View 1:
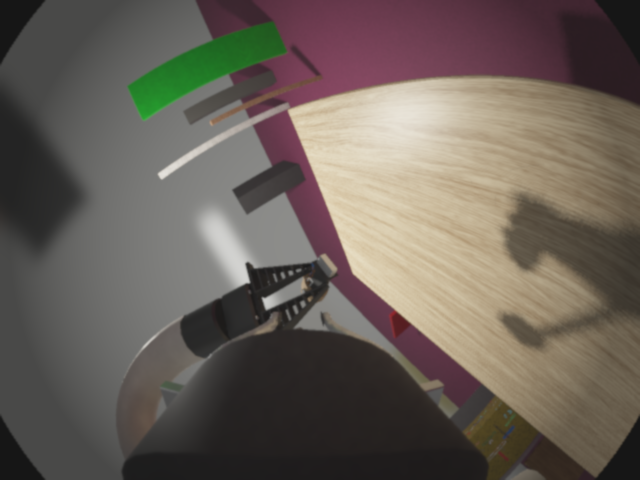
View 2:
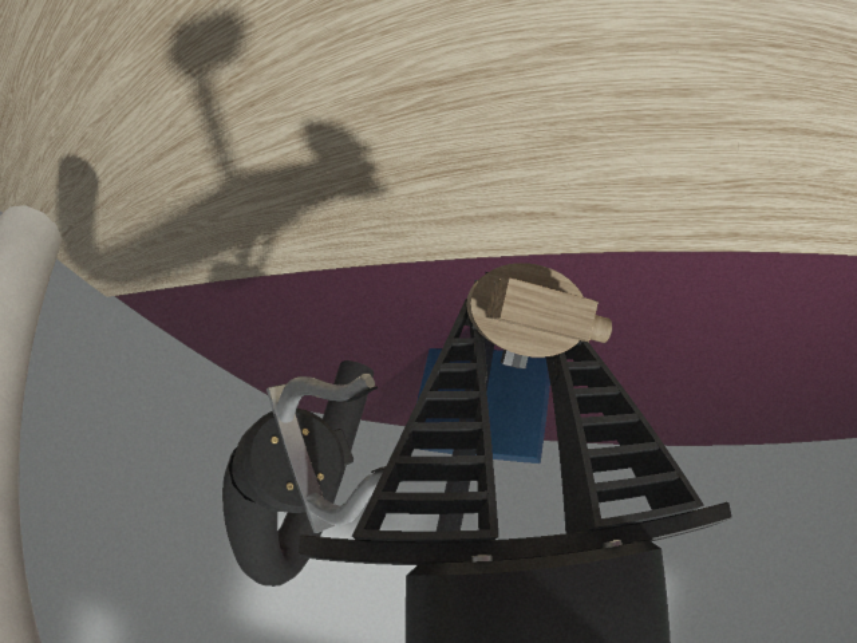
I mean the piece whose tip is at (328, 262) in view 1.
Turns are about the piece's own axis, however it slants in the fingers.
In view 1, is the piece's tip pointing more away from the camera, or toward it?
Toward
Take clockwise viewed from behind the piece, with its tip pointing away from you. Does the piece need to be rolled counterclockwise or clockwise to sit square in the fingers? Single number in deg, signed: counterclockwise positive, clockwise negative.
13
